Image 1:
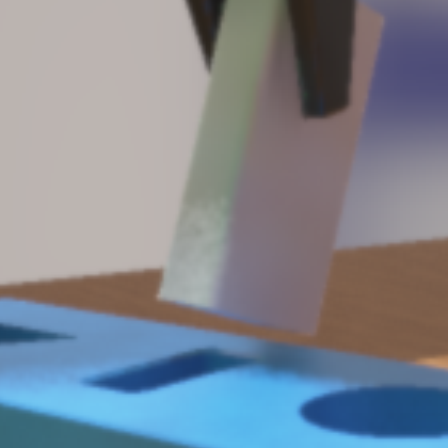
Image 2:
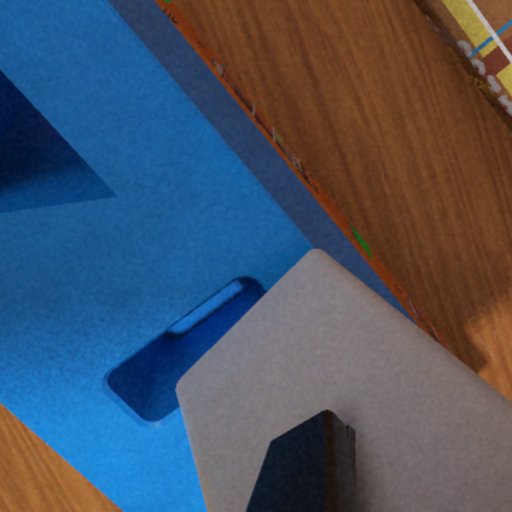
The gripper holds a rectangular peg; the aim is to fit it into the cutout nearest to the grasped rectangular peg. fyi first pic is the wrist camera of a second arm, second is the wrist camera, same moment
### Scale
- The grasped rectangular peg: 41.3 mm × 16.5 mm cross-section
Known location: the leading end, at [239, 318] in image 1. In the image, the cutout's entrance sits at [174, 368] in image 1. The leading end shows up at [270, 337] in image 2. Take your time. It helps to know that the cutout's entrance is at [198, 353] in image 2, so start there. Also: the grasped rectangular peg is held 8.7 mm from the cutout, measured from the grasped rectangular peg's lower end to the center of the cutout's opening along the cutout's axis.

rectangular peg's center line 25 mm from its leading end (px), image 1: [263, 210]
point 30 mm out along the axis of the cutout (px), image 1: [172, 232]
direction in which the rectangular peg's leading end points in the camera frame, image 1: [-0.21, 0.97, -0.09]
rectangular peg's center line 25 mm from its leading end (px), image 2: [309, 397]
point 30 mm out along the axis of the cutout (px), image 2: [180, 461]
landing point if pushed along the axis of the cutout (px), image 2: [270, 314]
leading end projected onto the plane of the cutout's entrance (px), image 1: [239, 355]

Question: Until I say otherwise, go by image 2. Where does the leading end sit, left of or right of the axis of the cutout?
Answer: right

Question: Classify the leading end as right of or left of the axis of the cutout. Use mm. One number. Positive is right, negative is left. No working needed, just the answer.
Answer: 15.5

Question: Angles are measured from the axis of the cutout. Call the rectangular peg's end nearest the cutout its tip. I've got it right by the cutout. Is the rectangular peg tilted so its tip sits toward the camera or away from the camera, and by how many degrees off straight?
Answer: Tip away from the camera, 11.5°

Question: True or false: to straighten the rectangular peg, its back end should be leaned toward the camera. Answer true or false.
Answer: false

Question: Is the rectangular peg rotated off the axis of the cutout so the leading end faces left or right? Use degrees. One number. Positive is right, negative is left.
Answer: -14.8

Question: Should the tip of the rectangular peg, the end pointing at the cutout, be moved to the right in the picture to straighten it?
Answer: Yes

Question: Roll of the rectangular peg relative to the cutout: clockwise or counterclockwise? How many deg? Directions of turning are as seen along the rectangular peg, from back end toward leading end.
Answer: 0.7 degrees counterclockwise

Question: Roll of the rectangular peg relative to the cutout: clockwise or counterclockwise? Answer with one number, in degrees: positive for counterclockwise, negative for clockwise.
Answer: 0.7

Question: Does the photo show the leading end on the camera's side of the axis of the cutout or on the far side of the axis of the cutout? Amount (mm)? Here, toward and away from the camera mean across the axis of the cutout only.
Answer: 10.4 mm to the camera's side

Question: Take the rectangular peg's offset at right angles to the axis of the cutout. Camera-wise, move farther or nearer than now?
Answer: Farther

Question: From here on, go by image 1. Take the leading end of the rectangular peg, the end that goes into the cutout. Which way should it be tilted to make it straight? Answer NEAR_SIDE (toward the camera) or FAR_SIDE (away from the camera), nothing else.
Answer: FAR_SIDE

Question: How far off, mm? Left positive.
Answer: -14.4 mm

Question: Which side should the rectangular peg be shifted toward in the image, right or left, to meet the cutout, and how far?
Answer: Left, 14.4 mm
